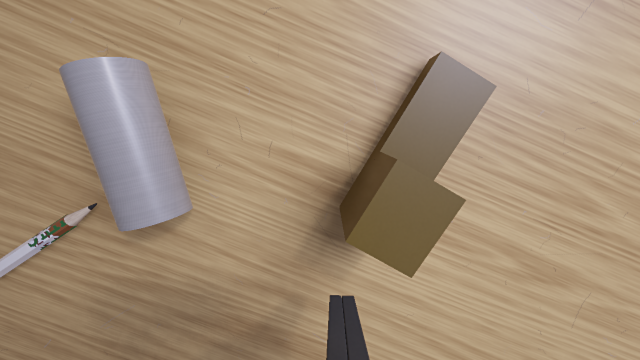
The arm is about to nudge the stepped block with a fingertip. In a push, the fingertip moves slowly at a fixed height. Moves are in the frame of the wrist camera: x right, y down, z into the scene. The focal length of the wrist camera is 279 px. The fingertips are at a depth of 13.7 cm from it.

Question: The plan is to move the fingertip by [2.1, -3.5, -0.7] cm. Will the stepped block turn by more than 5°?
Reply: No.
